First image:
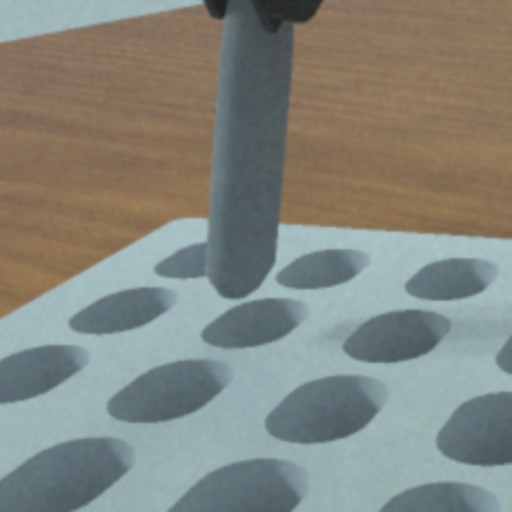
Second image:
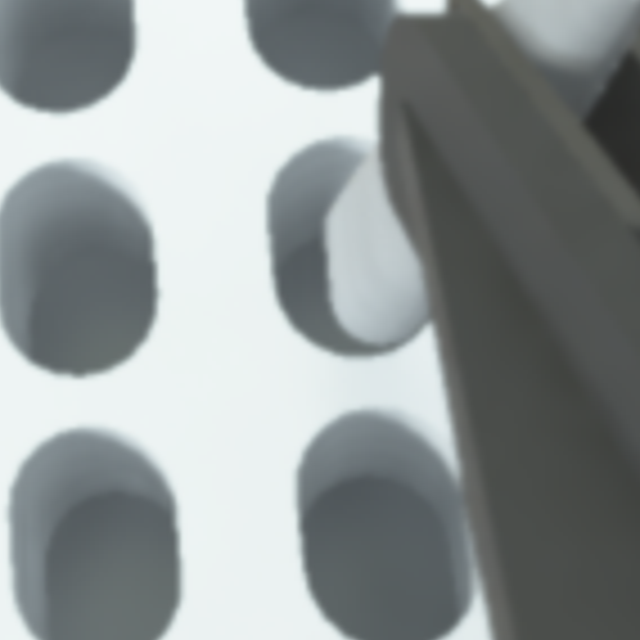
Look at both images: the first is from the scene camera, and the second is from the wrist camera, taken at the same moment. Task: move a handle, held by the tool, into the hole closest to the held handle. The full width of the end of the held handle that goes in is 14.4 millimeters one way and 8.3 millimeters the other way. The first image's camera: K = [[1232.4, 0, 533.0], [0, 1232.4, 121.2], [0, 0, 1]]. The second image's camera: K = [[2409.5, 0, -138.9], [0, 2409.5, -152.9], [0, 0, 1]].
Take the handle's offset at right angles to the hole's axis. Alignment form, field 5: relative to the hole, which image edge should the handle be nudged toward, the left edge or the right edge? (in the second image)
Left edge

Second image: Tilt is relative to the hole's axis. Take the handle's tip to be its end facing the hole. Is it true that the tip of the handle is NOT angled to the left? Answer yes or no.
no

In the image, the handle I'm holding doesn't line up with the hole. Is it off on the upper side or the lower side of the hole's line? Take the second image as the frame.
lower

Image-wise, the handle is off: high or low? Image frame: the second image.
Low

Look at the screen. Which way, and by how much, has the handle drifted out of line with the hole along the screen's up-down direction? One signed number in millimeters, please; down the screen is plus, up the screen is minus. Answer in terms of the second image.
+5.3 mm
